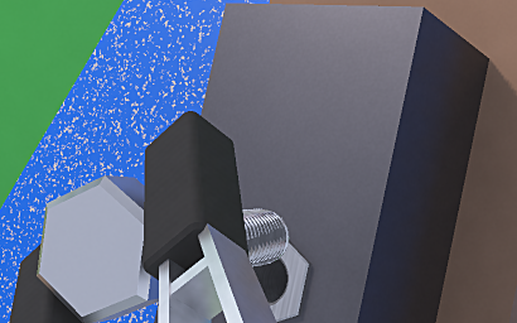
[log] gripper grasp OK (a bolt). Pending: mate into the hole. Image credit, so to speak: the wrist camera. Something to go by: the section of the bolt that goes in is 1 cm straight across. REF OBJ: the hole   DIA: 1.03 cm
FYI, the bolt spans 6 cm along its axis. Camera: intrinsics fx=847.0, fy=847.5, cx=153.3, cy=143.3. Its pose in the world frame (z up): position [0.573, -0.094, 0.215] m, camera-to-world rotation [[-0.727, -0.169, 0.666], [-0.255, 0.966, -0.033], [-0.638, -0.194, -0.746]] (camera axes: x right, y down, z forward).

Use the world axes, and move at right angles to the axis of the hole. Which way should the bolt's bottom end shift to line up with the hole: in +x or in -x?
+x
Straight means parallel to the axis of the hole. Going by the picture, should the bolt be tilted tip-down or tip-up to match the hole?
tip-down
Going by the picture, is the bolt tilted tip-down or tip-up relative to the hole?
tip-up
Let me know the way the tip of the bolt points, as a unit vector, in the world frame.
[0.25, -0.08, -0.97]
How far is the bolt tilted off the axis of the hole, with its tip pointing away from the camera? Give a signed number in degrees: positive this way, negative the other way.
14
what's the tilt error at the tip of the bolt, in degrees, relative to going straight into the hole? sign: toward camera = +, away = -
-14°
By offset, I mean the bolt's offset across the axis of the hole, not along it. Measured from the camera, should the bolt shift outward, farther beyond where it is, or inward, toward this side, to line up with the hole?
Outward
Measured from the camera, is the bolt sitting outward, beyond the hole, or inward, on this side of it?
Inward
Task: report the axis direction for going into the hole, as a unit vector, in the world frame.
[0.00, 0.00, -1.00]
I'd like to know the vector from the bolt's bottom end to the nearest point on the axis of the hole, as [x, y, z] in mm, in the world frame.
[13.1, 9.7, 0.0]
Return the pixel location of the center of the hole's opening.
(264, 278)
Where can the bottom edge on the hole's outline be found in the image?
(261, 303)
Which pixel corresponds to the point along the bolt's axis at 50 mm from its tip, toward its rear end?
(131, 247)
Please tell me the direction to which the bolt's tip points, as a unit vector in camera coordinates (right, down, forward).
[0.46, 0.07, 0.89]
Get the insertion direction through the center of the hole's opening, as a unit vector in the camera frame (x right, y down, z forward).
[0.64, 0.19, 0.75]
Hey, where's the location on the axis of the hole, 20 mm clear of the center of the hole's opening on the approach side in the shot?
(209, 271)
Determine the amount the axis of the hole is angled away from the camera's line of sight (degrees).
33°
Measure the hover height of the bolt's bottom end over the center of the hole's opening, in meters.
0.024 m
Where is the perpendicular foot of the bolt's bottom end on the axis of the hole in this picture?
(195, 269)
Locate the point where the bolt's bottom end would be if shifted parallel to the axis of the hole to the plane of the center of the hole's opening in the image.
(329, 250)
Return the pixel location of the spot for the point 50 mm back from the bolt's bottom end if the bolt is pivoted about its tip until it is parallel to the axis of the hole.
(66, 195)
